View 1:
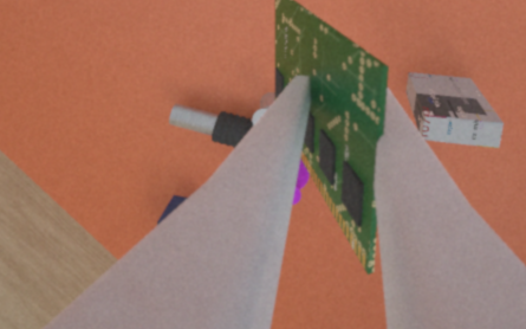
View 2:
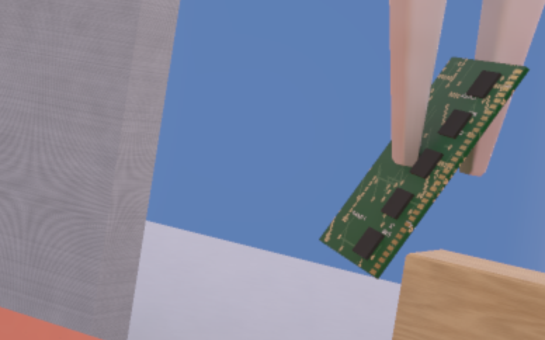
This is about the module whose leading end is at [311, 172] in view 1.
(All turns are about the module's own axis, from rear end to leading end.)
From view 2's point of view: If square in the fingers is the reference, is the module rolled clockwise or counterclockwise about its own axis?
Clockwise
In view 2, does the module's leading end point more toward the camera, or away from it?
Toward
